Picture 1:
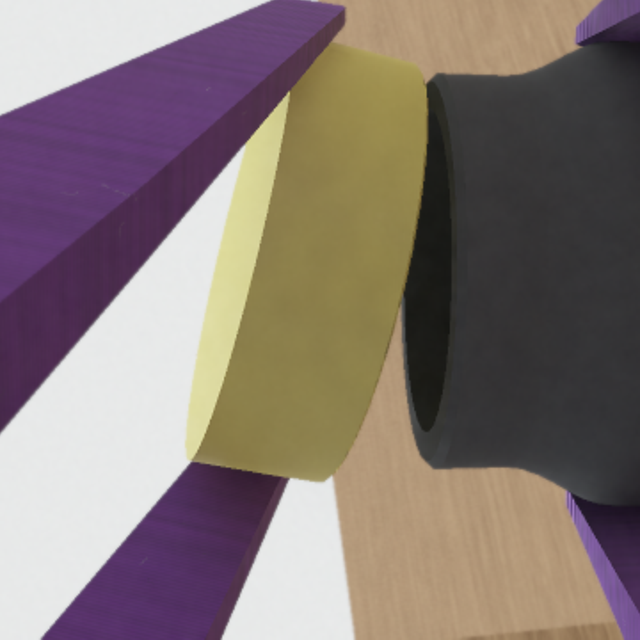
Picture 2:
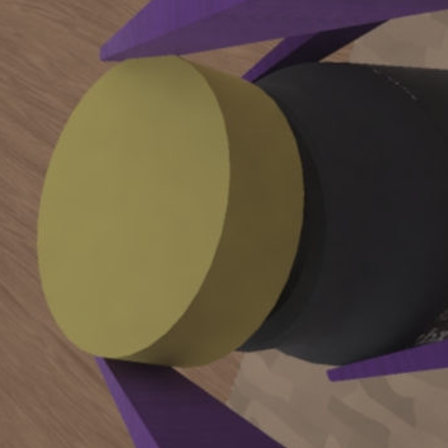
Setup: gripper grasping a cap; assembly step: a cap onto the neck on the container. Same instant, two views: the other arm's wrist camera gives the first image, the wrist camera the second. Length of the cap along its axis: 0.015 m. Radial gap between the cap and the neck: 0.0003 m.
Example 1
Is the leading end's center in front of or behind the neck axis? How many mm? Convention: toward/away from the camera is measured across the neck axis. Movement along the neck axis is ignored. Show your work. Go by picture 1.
Picture 1: leading end at (362, 267), neck at (424, 267)
Picture 2: leading end at (191, 217), neck at (224, 215)
Let g be the gap along the axis, d the offset away from picture 1's camera, and s the offset downward in picture 1
s ≈ 0.0 mm
In picture 1 it looks 7.3 mm out along the axis: 0.99 g + 0.15 d = 7.3
In picture 2 it looks 5.5 mm out along the axis: 0.73 g + 0.63 d - 0.25 s = 5.5
Solving: g = 7.3 mm, d = 0.2 mm
Answer: behind, 0.2 mm

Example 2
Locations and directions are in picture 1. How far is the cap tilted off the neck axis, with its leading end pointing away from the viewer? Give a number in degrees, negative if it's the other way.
5

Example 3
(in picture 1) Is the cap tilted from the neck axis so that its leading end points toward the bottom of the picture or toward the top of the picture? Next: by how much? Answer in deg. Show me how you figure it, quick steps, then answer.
Leading end at (362, 267)
10 mm back along its center line: (279, 249)
If it were straight, that would be at (277, 267)
The difference has a component of 17.5 px toward the top of the picture
At about 8.64 px/mm, that's 17.5 / 8.64 = 2.0 mm
Its tail end leans asin(2.0 / 10) = 12° that way, so its leading end points toward the bottom of the picture
Answer: down, 12 degrees
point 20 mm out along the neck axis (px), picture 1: (254, 267)
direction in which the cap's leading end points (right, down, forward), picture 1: [0.94, 0.23, 0.25]
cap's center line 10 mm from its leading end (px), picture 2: (144, 206)
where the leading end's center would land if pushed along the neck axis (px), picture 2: (223, 215)
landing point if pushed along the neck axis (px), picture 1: (424, 267)
